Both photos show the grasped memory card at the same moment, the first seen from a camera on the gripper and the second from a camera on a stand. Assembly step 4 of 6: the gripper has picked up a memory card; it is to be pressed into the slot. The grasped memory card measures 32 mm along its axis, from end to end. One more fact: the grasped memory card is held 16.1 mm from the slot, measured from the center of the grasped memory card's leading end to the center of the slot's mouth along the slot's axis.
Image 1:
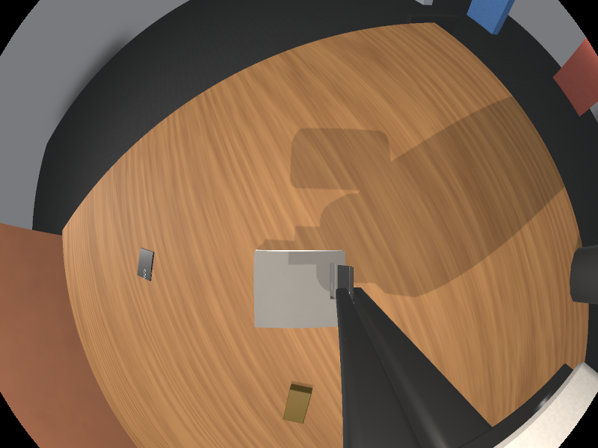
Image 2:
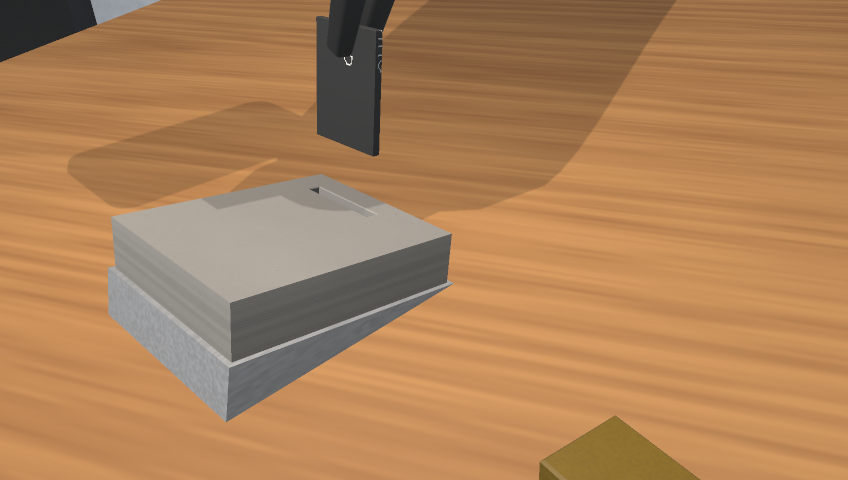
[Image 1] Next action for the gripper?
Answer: Swing the memory card's rear end 2° to the right, pivoting on its leading end. Shift the memory card 1 mm to the left. Then guide it straight in.
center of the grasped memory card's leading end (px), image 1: (339, 284)
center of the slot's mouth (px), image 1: (332, 281)
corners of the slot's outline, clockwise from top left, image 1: (330, 263), (335, 263), (335, 299), (330, 299)
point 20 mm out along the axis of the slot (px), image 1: (339, 284)
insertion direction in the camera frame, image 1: [-0.04, 0.17, 0.99]
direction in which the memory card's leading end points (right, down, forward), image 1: [0.00, 0.17, 0.99]
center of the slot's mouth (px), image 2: (341, 200)
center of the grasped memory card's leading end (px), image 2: (346, 144)
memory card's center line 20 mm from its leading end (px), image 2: (347, 70)
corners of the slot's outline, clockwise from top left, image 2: (309, 188), (319, 186), (376, 213), (366, 216)
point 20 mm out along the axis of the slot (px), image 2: (344, 130)
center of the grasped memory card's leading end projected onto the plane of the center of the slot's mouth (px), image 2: (344, 200)
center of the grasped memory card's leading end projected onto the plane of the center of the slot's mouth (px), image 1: (334, 281)
